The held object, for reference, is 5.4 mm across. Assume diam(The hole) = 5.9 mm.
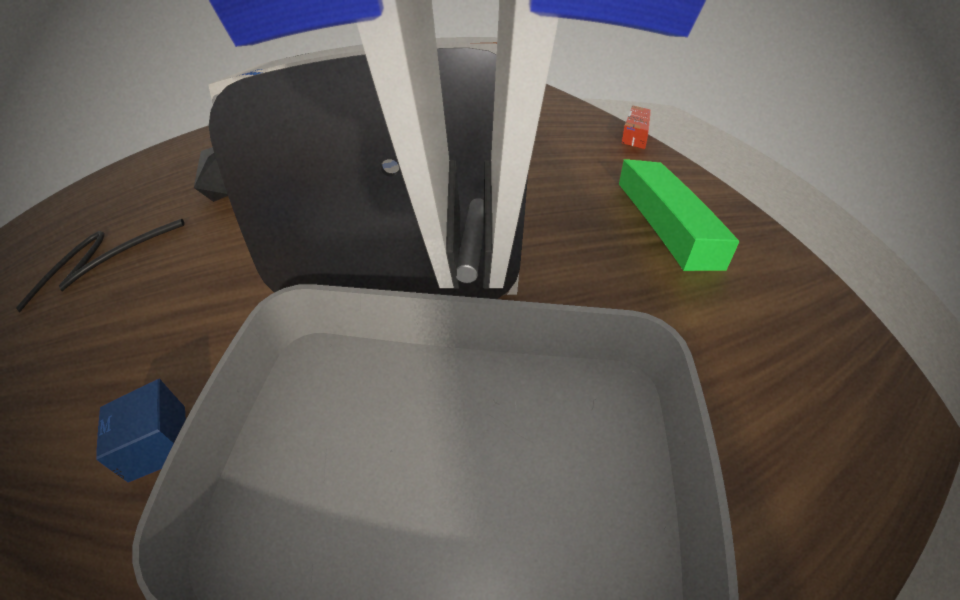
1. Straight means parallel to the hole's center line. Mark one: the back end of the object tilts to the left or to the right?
left
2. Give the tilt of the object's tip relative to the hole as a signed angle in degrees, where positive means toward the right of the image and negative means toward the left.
+5°
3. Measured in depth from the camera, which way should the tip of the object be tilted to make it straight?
Away from the camera
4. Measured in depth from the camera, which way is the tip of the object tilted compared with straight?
Toward the camera
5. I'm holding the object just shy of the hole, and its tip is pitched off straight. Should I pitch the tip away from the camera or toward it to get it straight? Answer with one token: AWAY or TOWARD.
AWAY
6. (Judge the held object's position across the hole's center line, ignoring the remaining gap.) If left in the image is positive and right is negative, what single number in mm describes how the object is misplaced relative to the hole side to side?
-29 mm
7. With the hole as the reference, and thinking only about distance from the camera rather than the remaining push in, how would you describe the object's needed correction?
Closer to the camera
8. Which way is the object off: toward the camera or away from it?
Away from the camera, 3 mm.
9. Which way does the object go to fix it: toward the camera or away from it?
Toward the camera, 3 mm.
